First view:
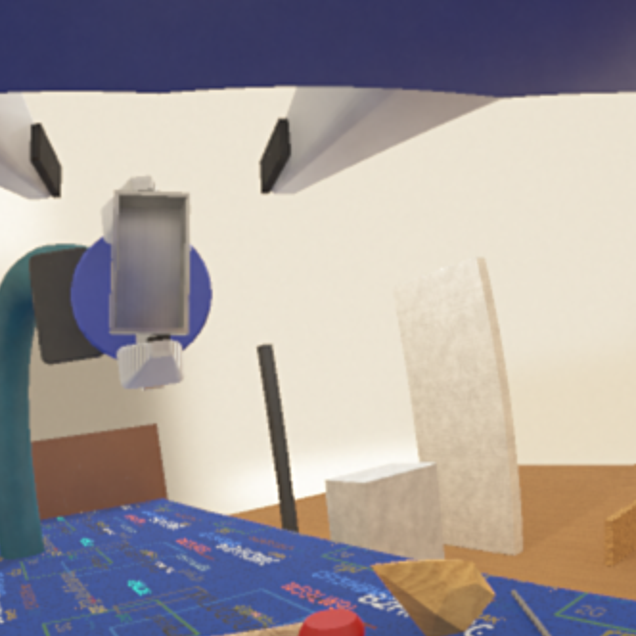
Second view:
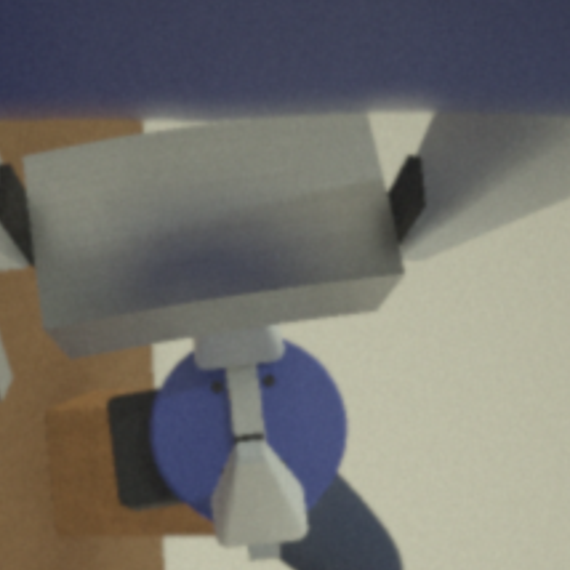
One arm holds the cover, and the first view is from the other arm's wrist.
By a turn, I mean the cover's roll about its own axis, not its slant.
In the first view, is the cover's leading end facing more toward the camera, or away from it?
Toward
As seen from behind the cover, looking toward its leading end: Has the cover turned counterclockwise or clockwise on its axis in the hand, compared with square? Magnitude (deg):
8° counterclockwise
